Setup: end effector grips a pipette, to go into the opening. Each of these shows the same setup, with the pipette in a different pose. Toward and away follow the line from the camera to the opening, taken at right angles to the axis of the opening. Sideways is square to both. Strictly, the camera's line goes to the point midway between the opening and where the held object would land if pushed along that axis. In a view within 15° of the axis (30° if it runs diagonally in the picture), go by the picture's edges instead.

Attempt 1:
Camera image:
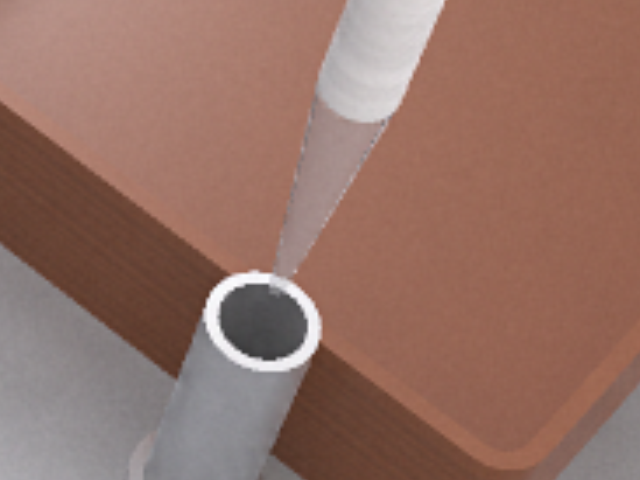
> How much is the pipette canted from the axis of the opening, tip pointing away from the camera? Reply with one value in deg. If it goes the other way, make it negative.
0

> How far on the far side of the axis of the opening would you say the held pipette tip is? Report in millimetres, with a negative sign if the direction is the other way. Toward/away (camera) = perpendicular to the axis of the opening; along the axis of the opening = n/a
0.0

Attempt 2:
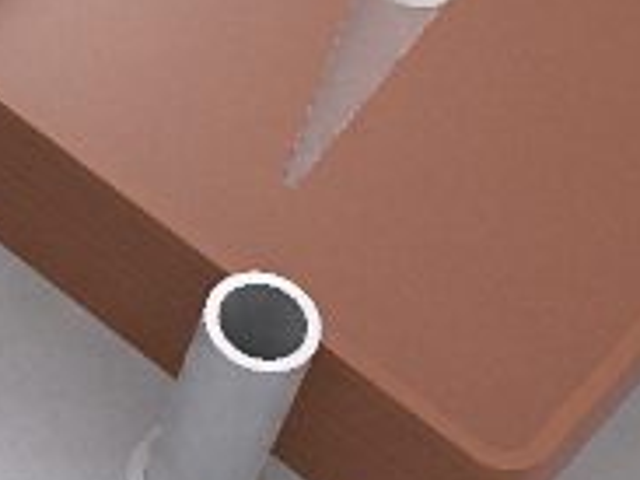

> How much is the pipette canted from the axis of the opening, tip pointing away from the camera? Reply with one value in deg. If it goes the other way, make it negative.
0

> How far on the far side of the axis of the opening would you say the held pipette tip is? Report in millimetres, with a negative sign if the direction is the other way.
-1.7

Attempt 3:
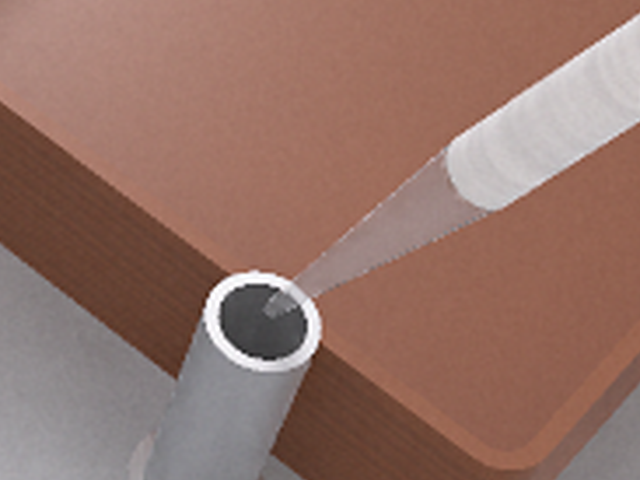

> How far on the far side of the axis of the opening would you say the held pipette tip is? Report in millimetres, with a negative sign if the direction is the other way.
+1.4
